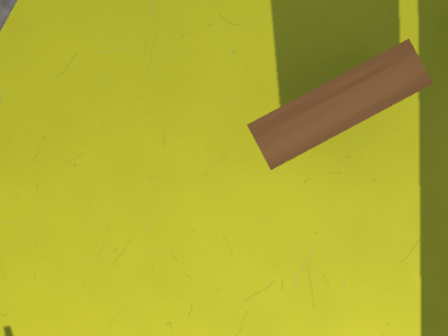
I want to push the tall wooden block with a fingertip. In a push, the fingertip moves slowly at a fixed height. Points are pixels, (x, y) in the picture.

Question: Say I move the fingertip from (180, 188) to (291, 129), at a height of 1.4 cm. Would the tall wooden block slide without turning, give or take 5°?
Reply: Yes
